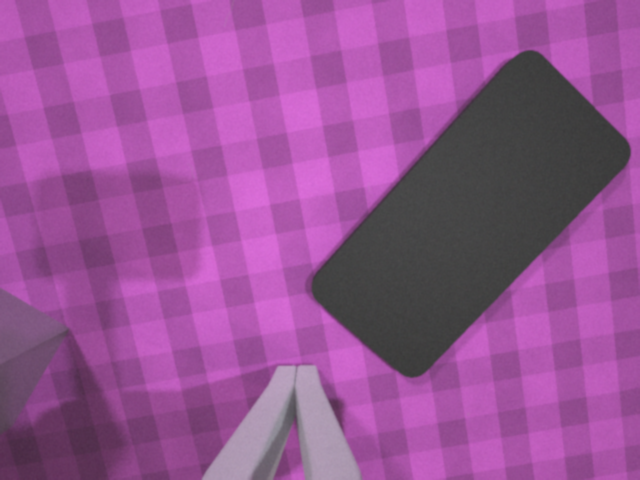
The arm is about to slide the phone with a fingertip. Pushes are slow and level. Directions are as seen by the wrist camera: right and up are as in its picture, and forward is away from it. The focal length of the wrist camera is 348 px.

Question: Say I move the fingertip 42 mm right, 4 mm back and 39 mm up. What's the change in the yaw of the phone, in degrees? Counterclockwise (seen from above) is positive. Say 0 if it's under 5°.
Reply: 0

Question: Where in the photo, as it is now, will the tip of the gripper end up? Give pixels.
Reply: (386, 303)

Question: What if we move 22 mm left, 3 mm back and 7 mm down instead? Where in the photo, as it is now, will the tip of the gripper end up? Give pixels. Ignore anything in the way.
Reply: (250, 401)
